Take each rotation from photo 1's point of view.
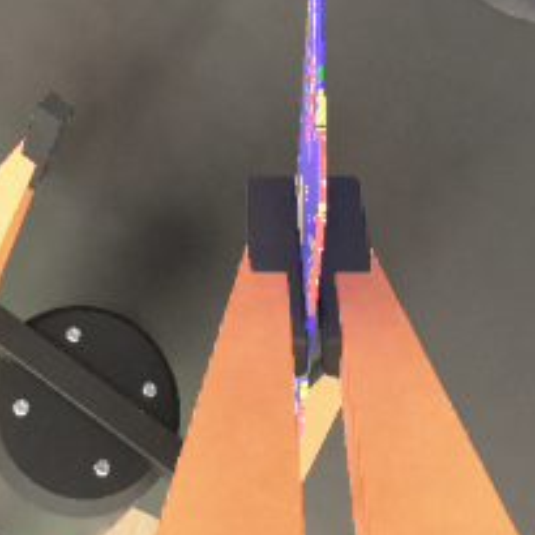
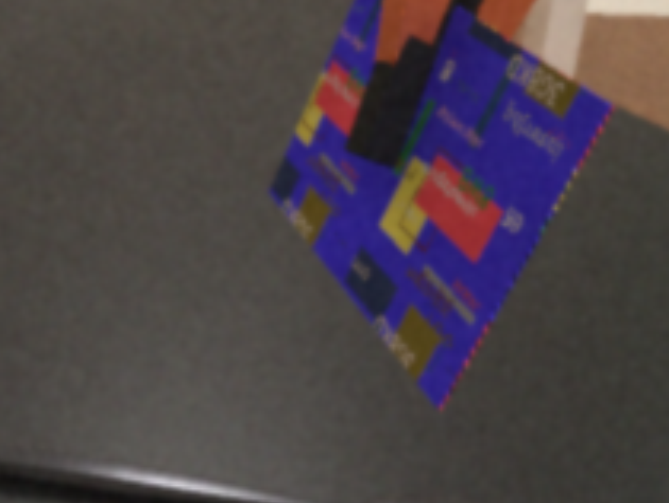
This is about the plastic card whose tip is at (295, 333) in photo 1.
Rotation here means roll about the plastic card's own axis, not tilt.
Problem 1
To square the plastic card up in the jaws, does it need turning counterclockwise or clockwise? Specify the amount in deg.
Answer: 3° counterclockwise
